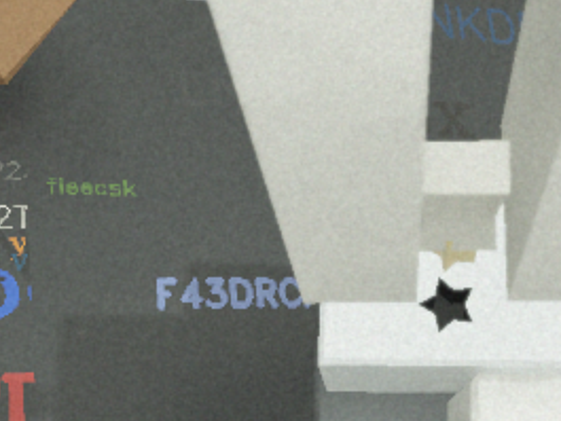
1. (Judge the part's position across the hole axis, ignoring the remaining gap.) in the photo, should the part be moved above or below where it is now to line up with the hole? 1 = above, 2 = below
2
